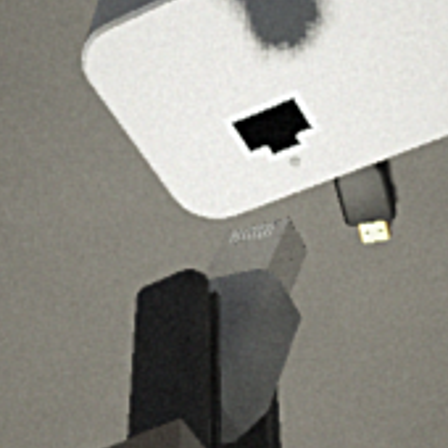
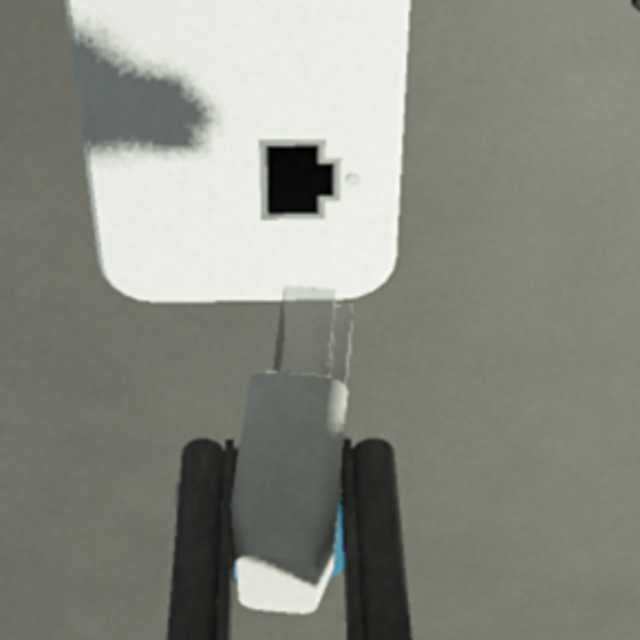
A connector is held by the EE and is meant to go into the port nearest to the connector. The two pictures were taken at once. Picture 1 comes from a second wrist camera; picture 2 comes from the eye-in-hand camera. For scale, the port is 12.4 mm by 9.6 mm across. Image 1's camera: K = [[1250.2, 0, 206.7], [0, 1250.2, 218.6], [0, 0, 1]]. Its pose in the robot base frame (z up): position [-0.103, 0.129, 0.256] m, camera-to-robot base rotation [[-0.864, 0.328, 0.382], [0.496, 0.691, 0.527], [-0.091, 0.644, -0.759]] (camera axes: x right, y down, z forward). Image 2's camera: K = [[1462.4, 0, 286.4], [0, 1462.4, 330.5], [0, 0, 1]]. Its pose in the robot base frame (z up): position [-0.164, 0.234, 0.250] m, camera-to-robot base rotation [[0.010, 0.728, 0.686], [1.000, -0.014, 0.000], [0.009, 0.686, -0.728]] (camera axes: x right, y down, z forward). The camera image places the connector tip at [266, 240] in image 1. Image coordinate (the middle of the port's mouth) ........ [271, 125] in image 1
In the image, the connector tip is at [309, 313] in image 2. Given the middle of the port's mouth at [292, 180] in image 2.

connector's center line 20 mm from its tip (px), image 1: [227, 327]
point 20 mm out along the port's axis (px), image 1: [265, 199]
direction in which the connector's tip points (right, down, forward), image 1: [0.31, -0.61, 0.73]
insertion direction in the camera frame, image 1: [0.09, -0.64, 0.76]
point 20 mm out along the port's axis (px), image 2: [294, 272]
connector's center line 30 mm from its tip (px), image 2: [285, 518]
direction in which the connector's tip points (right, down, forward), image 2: [0.10, -0.81, 0.58]
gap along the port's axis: 27.7 mm
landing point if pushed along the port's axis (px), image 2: [305, 181]
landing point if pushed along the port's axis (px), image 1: [275, 133]
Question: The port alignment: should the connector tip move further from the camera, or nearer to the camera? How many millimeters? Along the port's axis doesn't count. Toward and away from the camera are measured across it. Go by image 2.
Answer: nearer, 0.3 mm
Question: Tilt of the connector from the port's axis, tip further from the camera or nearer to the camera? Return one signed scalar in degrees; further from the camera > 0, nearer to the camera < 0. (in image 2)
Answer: -11.1
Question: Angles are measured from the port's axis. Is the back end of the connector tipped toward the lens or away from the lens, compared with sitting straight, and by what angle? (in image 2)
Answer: Away from the lens, 11.1°
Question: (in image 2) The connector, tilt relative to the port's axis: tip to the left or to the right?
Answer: right
